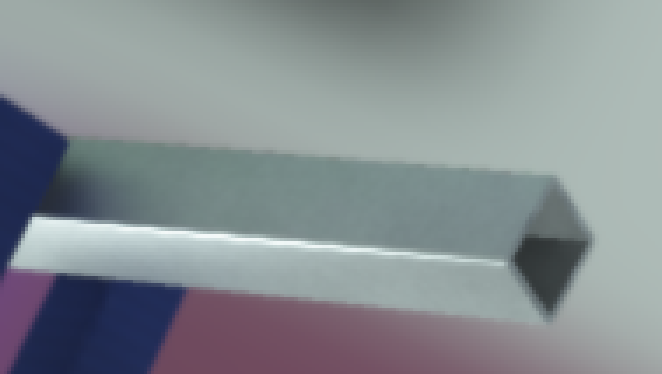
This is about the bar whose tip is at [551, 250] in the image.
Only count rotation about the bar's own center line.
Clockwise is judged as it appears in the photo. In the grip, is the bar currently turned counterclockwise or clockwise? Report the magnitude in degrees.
clockwise, 14°
